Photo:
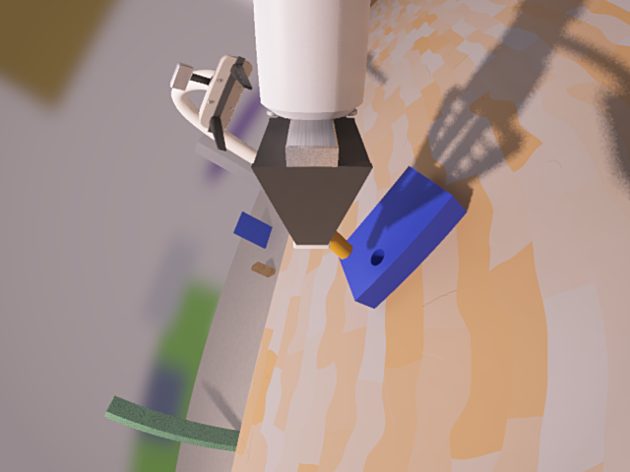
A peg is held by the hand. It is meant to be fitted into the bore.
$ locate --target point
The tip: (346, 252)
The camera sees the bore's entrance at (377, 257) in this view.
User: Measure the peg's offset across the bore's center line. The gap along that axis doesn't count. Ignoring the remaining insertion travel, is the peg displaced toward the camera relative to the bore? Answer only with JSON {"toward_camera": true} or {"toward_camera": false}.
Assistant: {"toward_camera": false}
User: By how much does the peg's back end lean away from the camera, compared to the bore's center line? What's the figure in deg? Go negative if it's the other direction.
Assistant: 0
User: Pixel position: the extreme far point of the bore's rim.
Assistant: (372, 254)
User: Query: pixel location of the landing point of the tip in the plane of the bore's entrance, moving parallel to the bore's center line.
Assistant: (363, 261)
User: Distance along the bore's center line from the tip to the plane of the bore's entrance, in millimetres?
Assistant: 13.8 mm
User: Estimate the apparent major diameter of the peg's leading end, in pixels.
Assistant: 14 px
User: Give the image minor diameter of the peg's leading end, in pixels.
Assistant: 8 px
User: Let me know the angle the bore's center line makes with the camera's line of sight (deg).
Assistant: 51°
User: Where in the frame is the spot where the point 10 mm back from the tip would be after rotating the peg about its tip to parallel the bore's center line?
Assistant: (333, 245)
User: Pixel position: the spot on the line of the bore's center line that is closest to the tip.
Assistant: (360, 247)
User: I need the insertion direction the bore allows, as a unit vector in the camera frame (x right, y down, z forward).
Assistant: [0.80, 0.44, 0.41]
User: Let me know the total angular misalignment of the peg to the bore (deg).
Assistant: 12°
